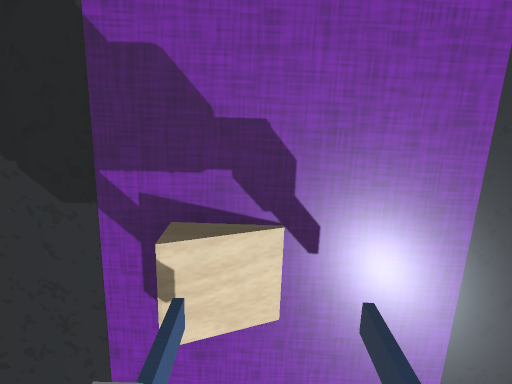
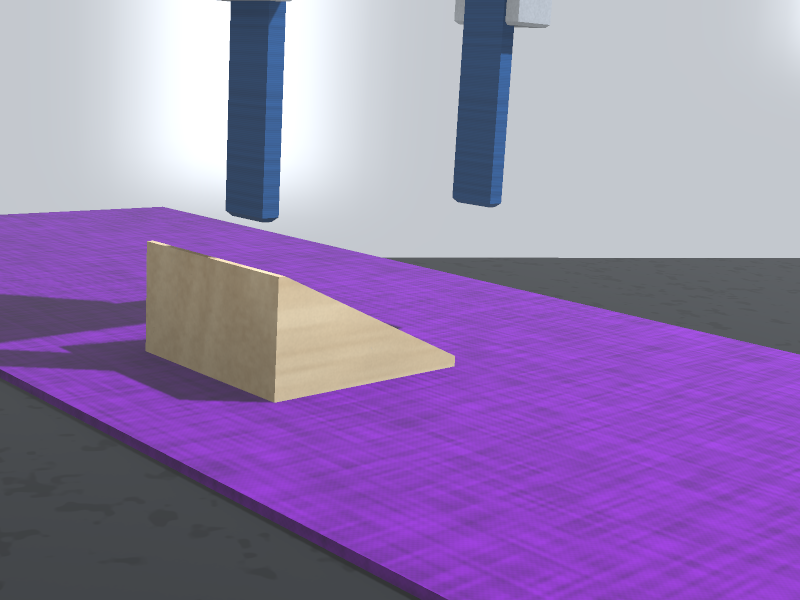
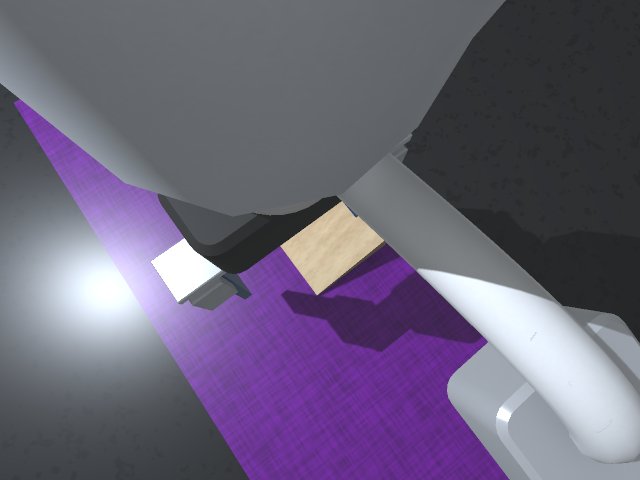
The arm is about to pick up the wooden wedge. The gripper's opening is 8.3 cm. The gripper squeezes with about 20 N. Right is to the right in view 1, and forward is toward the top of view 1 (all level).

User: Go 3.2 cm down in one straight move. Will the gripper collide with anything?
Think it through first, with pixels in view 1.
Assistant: Path of the gripper's tip: [272, 313] to [270, 280]
Height above the table: 4.1 cm to 0.9 cm
After 1.5 cm, a finger hits the wooden wedge at [183, 283].
Answer: Yes.
